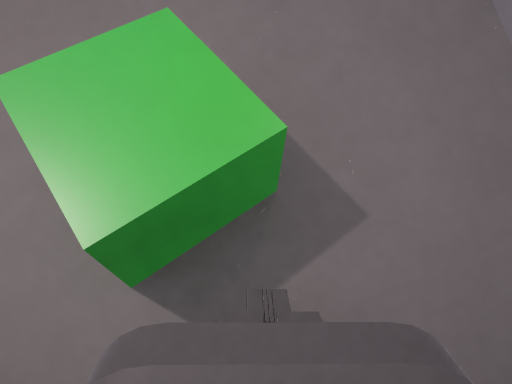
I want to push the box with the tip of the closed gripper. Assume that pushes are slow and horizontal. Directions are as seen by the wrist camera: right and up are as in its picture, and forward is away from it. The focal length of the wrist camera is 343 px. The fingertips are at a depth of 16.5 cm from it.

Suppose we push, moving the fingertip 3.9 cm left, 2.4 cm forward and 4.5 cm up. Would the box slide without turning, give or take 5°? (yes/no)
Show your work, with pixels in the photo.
The push goes from (266, 299) to (193, 203).
In the photo, it goes mostly up.
The center of mass is at (150, 141). Projected to the push's height, it's at (154, 153).
The push's line passes through the center of mass.
Pushing up, through the center of mass, slides it with almost no turn.
Answer: yes

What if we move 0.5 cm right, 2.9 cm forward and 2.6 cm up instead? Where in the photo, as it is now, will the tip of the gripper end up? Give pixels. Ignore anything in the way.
(272, 237)

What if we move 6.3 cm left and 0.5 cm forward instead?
(138, 296)

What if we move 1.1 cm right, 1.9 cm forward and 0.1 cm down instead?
(285, 289)
